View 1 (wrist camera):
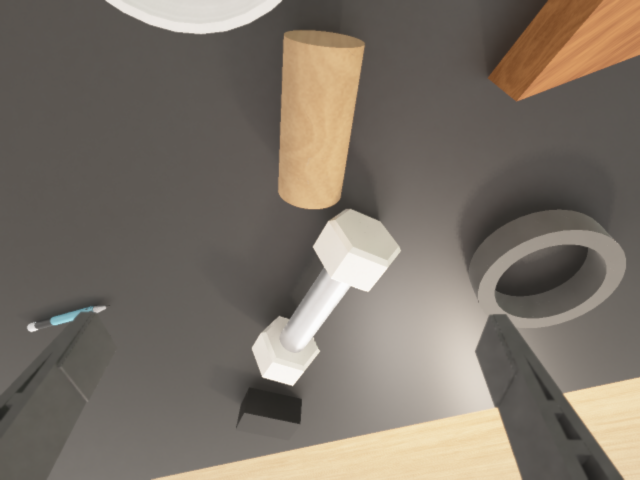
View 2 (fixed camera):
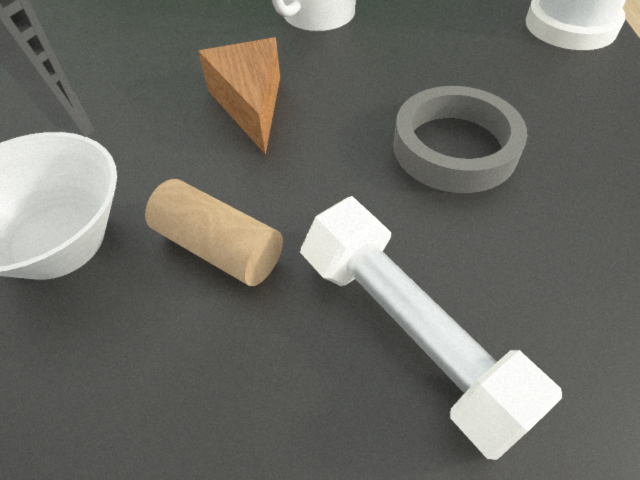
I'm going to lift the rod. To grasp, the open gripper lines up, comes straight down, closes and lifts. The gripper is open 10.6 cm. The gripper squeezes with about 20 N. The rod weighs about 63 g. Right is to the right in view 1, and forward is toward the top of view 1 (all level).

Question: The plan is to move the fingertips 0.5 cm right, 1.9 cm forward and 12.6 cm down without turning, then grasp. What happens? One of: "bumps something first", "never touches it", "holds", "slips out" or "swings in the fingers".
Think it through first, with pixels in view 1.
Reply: Open fingertips: (218, 112) and (422, 110)
Their height above the table: 3.0 cm
Way in: clear.
The fingers overlap it by 1.0 cm from their tips.
They meet a corner or a slope.
That's too steep for friction to hold.
Answer: slips out
